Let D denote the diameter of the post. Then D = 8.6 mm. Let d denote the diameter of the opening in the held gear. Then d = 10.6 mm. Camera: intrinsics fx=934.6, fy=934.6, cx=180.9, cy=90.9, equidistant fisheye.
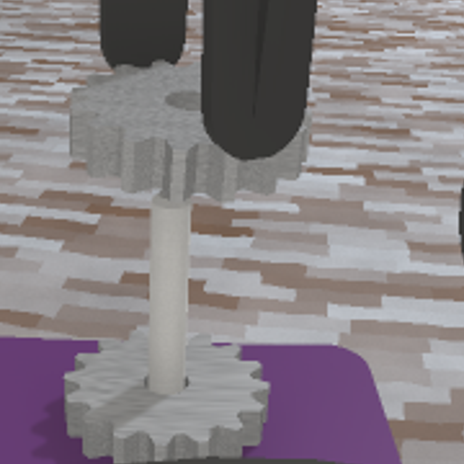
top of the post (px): (171, 194)
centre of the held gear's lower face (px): (187, 148)
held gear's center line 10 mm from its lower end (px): (191, 102)
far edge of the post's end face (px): (171, 189)
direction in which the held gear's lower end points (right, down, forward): [-0.07, 0.93, 0.35]
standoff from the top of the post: 13 mm
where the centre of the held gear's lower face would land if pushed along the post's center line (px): (185, 204)

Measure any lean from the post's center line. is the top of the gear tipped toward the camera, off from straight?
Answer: yes

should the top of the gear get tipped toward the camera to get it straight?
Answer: no

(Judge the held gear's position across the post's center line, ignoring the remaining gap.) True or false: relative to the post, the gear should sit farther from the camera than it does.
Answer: True

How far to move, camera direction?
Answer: 5 mm away from the camera.
